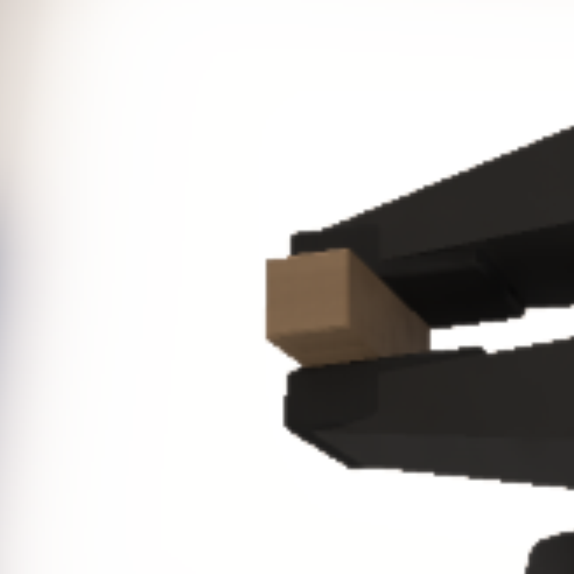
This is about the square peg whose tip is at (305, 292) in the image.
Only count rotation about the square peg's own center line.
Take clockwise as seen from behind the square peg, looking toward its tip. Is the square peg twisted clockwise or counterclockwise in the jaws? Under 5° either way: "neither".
neither
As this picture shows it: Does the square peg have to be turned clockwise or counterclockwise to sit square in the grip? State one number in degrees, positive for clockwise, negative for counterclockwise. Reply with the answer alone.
0
